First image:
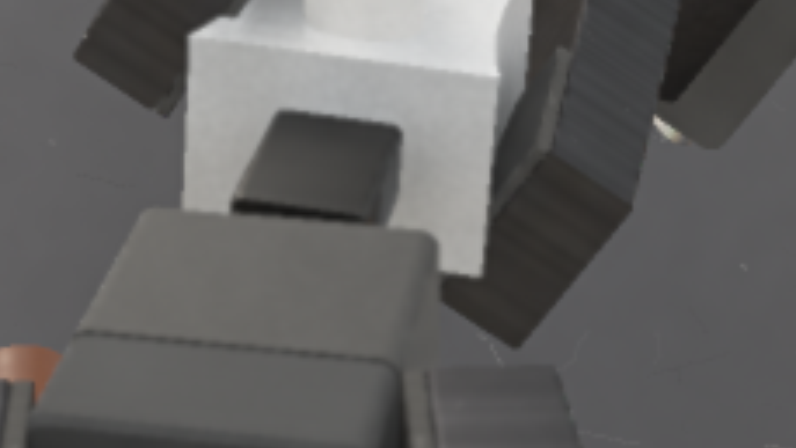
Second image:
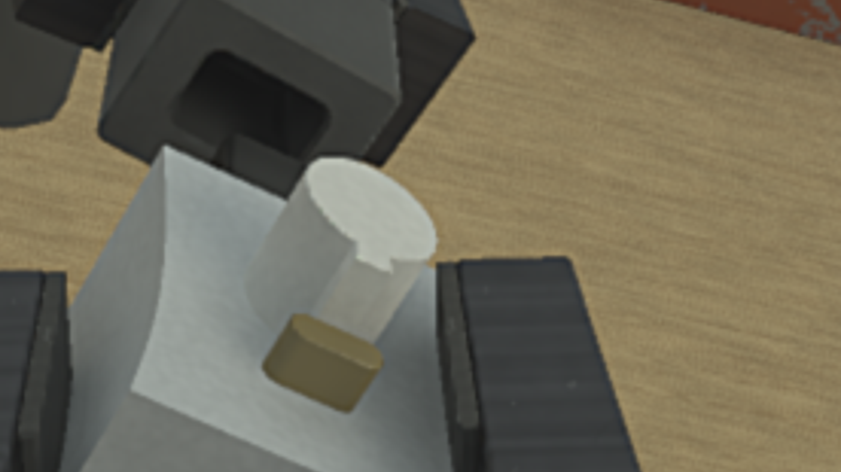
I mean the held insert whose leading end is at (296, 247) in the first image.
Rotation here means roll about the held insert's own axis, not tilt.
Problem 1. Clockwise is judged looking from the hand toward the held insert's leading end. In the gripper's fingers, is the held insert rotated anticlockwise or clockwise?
clockwise
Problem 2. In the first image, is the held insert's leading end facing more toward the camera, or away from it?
toward
